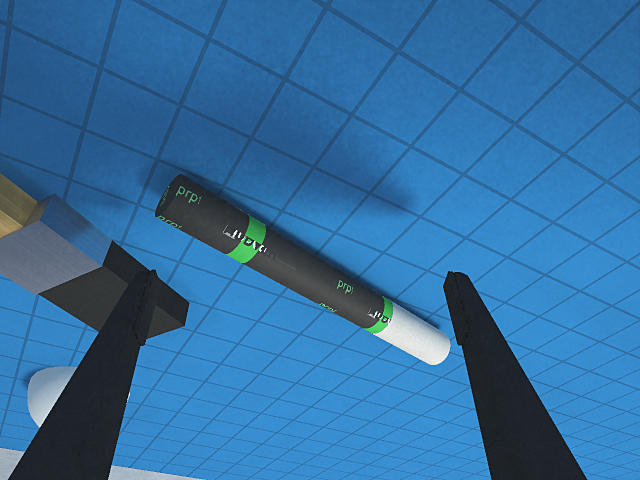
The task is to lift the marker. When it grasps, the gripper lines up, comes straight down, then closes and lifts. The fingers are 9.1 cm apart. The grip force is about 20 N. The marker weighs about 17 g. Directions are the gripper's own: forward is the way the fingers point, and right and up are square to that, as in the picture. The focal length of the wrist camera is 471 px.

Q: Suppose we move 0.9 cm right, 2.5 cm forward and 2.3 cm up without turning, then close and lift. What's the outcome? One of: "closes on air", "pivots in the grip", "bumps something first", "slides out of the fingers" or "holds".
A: bumps something first

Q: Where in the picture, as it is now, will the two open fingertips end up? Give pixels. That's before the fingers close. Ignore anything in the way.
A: (187, 169) and (472, 173)
